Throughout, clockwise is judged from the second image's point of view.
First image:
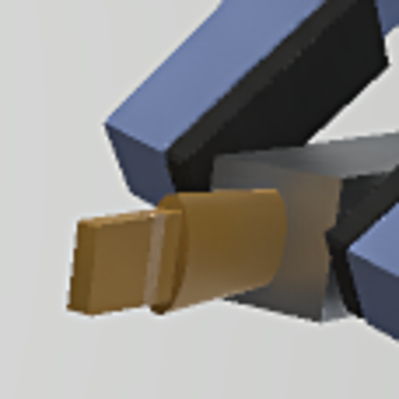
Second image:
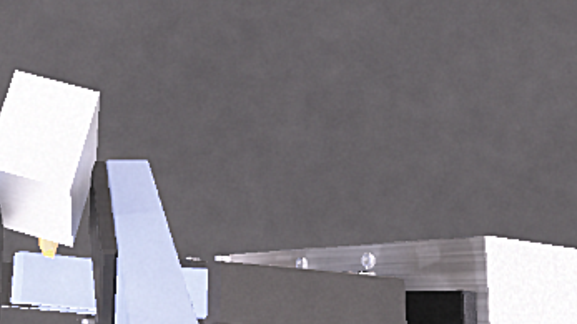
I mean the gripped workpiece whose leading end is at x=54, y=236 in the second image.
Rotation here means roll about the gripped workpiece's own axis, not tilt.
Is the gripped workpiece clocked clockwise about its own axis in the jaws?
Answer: Yes
